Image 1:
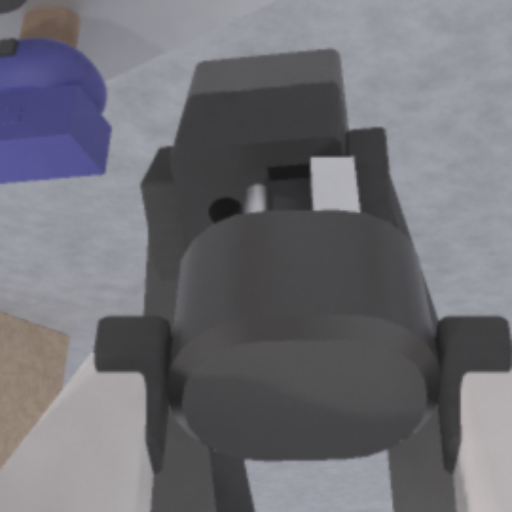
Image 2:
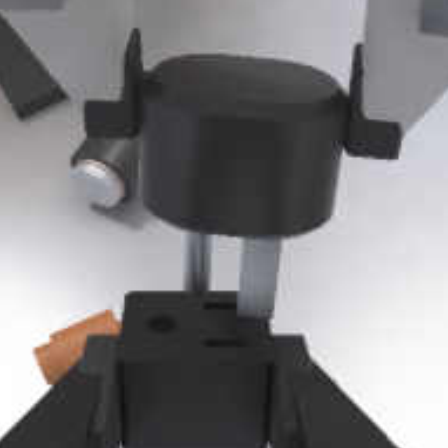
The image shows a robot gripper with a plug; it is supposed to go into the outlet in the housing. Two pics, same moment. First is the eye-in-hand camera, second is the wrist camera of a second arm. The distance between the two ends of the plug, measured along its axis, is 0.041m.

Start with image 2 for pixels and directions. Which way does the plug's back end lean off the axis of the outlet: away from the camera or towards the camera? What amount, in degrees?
5° towards

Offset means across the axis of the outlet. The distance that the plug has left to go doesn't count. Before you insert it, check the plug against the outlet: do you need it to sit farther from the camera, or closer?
Closer

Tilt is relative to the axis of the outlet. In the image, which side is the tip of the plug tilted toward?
Left

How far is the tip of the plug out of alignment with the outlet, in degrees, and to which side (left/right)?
3 degrees, left

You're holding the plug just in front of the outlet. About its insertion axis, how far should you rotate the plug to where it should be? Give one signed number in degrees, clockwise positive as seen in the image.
-7°

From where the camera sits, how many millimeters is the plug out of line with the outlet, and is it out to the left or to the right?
5.8 mm, to the right

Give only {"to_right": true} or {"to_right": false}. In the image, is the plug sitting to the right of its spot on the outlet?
{"to_right": true}

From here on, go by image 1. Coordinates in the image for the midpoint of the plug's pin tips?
(297, 194)

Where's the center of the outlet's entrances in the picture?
(264, 209)

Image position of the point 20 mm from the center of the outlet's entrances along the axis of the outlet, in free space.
(255, 288)

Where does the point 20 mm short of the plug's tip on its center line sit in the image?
(300, 284)

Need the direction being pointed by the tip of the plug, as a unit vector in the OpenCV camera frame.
[-0.03, -0.53, 0.85]

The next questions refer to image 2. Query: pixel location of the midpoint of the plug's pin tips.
(228, 293)

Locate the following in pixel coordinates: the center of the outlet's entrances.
(195, 323)

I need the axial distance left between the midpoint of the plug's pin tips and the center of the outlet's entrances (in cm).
0.37

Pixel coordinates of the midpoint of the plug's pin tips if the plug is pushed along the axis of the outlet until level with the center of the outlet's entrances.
(228, 311)

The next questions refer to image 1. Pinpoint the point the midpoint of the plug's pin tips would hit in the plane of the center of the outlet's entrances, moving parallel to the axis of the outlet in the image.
(298, 182)

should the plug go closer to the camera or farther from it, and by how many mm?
farther from the camera, 5.6 mm
